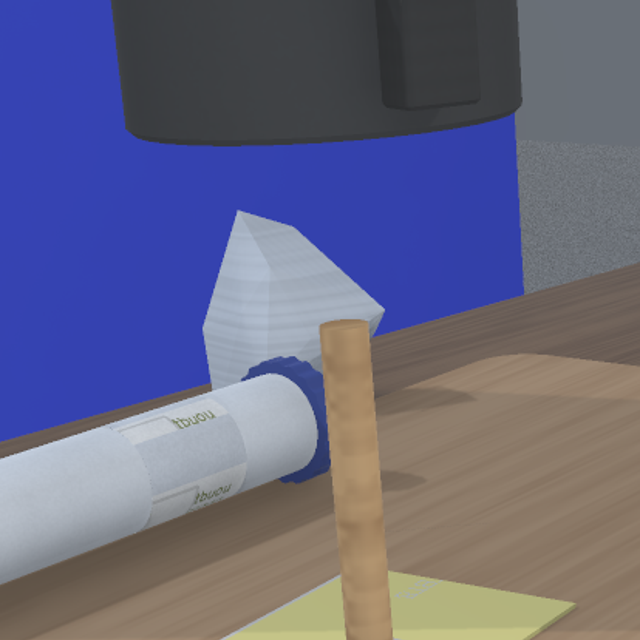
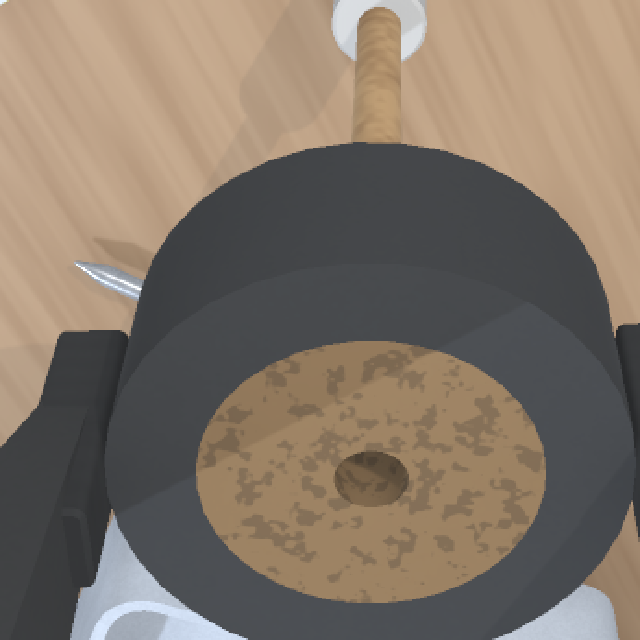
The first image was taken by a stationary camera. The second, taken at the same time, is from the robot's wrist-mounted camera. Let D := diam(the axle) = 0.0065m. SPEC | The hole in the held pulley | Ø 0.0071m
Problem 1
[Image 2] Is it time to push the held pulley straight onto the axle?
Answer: Yes. It's lined up and straight, so slide it straight on.
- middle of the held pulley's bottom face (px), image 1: (326, 119)
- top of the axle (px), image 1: (343, 324)
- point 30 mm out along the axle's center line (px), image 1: (324, 92)
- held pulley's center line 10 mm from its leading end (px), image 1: (319, 38)
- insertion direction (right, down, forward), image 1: [0.05, 0.95, 0.29]
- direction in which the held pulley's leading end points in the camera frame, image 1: [0.05, 0.95, 0.30]
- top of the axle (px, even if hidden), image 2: (375, 201)
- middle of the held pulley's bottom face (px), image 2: (373, 339)
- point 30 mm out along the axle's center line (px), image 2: (371, 358)
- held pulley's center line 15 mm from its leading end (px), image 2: (372, 435)
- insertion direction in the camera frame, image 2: [-0.01, -0.50, 0.87]
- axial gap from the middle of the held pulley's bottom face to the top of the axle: 27 mm
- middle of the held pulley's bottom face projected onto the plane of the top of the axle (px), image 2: (376, 202)
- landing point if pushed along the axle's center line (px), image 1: (343, 324)
